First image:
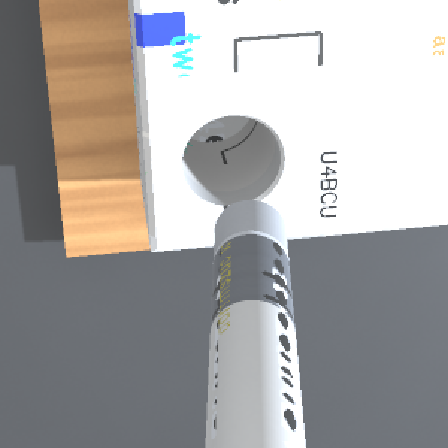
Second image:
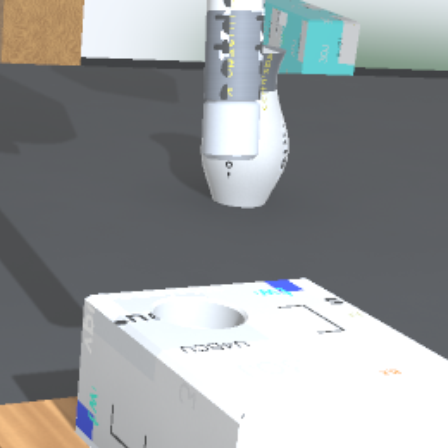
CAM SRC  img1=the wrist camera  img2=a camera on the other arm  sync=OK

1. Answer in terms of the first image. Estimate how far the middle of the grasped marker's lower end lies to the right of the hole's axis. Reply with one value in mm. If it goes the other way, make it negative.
-0.6
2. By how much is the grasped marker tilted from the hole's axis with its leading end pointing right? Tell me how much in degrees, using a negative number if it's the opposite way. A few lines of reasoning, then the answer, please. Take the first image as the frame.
Leading end at (250,228)
30 mm back along its center line: (252,346)
If it were straight, that would be at (289,346)
The difference has a component of 34.5 px left
At about 7.86 px/mm, that's 34.5 / 7.86 = 4.4 mm
Its rear end leans asin(4.4 / 30) = 8° that way, so its leading end points right
Answer: 8
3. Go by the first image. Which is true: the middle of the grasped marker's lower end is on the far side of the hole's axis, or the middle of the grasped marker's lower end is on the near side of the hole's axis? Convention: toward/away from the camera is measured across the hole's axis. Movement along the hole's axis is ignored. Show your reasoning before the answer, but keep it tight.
The first image: leading end at (250,228), hole at (232,163)
The second image: leading end at (229,158), hole at (199,312)
Let g be the gap along the axis, d the offset away from the first image's camera, and s the offset to the right in the first image
s ≈ -0.6 mm
In the first image it looks 10.4 mm out along the axis: 0.46 g + 0.89 d = 10.4
In the second image it looks 30.6 mm out along the axis: 0.95 g - 0.23 d - 0.23 s = 30.6
Solving: g = 31.0 mm, d = -4.3 mm
Answer: near side
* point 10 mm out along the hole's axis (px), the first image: (240,188)
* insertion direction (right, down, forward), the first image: [-0.09, -0.39, 0.92]
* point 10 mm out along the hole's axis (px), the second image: (204,265)
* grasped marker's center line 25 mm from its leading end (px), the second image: (234,26)
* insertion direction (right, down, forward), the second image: [-0.07, 0.91, 0.40]
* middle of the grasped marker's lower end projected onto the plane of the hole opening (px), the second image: (213,307)
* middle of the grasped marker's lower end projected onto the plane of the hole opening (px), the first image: (222,143)
